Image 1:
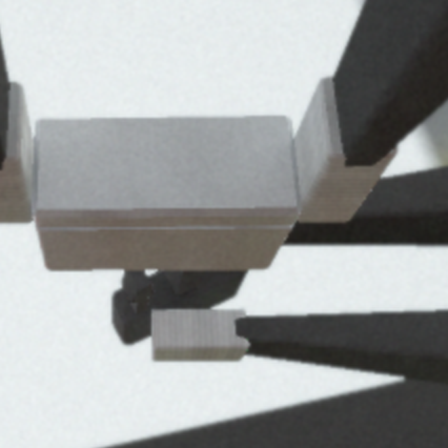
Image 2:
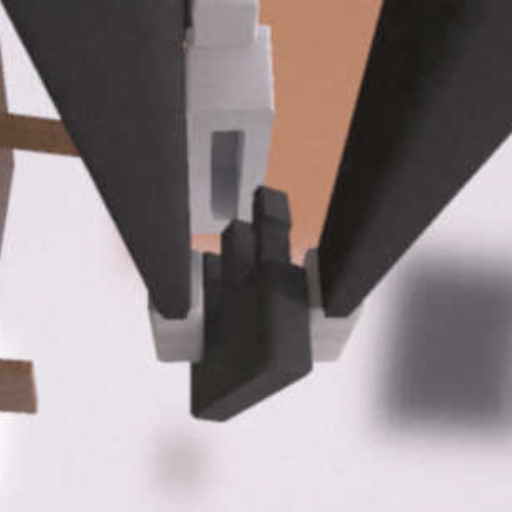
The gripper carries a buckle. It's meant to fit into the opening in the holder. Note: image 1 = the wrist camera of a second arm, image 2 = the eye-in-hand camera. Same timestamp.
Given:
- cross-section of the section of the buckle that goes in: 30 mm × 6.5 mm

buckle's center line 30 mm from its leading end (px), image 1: (177, 297)
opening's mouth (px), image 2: (225, 180)
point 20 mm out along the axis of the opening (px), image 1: (150, 264)
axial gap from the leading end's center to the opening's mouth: 19 mm
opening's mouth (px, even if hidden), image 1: (155, 225)
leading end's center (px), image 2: (240, 227)
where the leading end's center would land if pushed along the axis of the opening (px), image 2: (238, 154)
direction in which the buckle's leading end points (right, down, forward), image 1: [-0.04, -0.36, -0.93]
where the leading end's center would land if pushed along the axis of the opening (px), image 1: (198, 212)
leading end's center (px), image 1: (188, 251)
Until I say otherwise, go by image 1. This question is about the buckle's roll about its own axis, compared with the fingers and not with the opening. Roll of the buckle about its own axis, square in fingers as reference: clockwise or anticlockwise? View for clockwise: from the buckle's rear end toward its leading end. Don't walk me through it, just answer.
clockwise
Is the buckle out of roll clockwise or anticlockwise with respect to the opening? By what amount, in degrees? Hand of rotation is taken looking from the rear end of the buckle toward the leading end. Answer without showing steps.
clockwise, 25°
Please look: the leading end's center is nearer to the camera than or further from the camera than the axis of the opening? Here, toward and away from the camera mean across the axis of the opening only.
further
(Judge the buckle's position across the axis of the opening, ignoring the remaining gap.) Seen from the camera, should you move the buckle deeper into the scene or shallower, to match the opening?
Shallower
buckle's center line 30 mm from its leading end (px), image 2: (243, 358)
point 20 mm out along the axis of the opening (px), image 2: (227, 253)
